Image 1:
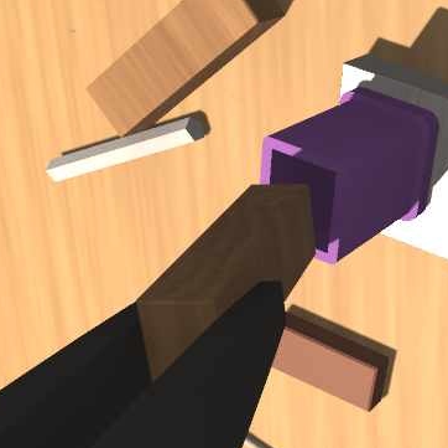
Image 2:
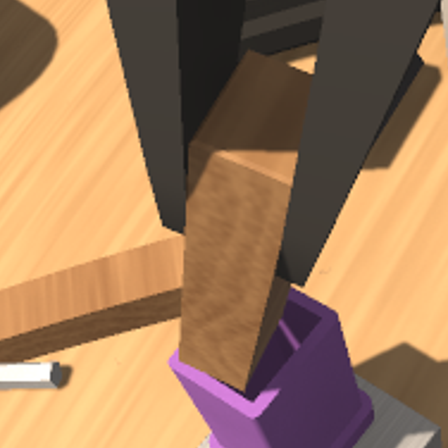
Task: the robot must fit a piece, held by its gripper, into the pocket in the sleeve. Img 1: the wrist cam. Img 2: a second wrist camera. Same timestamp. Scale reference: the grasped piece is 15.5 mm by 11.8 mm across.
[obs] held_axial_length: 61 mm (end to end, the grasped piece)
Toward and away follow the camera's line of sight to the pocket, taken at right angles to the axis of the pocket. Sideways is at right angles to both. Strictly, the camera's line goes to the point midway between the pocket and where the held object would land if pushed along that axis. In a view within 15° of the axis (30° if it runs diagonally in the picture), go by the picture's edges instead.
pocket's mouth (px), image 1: x=300, y=201
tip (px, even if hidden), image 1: x=285, y=218
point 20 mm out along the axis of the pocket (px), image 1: x=241, y=234
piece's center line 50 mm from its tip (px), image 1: x=204, y=317
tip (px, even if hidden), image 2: x=230, y=338
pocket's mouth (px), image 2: x=252, y=338
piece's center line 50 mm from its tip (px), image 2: x=261, y=167
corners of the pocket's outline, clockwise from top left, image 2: x=251, y=278, x=322, y=317, x=252, y=403, x=183, y=359
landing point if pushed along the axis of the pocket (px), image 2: x=235, y=349
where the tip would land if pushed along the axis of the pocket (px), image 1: x=294, y=213
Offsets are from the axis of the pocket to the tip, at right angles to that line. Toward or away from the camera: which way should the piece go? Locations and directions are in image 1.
Toward the camera
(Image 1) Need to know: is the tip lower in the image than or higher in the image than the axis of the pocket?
lower
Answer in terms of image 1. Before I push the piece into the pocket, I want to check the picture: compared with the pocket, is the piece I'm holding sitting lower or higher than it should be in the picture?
lower
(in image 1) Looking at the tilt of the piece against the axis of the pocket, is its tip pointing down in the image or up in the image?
up
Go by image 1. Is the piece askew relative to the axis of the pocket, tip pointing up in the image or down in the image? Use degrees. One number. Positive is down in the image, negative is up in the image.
-9
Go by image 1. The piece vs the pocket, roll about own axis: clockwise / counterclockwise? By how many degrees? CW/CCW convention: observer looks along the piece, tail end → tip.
counterclockwise, 14°
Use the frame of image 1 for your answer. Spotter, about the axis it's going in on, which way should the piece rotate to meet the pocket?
Clockwise
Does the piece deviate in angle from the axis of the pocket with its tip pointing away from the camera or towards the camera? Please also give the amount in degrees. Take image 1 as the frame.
away, 18°
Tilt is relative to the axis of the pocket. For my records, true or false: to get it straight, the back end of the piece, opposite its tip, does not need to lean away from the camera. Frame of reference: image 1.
False
